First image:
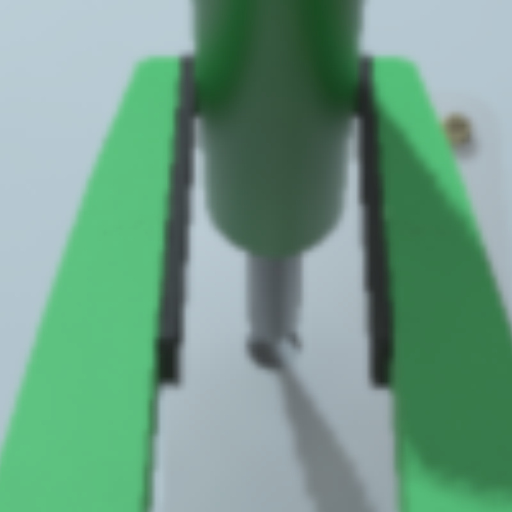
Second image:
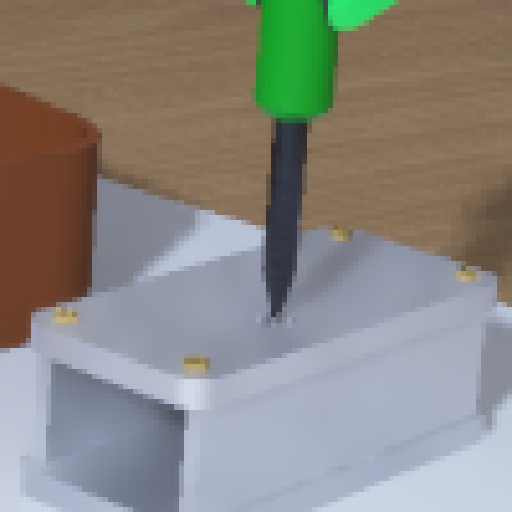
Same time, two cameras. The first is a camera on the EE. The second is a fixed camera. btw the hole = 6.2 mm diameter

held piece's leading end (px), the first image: (273, 344)
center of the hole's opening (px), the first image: (273, 345)
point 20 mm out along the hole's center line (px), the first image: (274, 273)
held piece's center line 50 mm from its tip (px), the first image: (275, 128)
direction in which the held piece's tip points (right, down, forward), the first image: [-0.02, 0.50, 0.87]
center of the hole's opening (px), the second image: (275, 319)
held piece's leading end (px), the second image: (275, 319)
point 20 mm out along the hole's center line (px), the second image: (285, 205)
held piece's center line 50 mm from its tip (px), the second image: (299, 29)
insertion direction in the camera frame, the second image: [-0.09, 0.97, 0.23]
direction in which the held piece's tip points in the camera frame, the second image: [-0.09, 0.97, 0.22]
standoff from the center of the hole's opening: 0 mm
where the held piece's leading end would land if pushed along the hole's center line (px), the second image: (275, 320)
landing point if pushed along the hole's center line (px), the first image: (273, 344)
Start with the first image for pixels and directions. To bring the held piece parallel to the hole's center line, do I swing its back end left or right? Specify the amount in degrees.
0°
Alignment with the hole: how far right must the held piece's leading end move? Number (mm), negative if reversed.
0
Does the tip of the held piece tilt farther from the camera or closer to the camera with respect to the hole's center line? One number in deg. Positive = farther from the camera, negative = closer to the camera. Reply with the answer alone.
0
